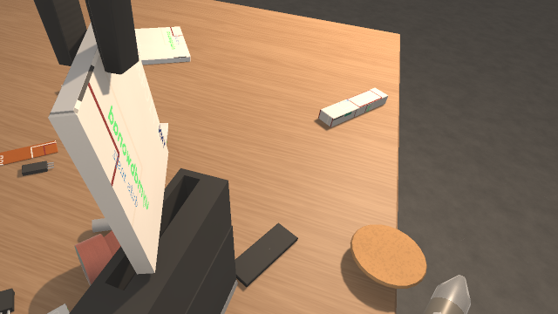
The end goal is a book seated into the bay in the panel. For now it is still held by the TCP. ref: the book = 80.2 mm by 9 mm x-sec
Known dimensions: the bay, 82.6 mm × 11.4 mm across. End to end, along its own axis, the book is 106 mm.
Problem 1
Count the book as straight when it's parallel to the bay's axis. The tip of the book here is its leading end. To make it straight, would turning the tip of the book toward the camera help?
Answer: Yes

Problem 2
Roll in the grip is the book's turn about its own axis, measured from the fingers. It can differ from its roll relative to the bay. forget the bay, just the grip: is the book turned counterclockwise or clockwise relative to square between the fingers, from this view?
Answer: counterclockwise

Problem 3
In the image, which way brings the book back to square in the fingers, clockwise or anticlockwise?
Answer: clockwise

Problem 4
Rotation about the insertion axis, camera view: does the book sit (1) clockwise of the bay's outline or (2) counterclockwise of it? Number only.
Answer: 2

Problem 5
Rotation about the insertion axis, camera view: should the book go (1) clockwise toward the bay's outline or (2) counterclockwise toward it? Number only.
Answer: 1

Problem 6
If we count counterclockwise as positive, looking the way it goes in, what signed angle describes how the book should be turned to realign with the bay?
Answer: -24°

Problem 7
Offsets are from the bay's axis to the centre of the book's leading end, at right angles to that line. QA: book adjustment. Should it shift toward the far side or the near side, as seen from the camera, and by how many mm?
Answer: Near side, 7 mm

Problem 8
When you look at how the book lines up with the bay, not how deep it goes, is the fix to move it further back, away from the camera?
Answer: No

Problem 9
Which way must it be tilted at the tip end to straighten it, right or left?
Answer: left
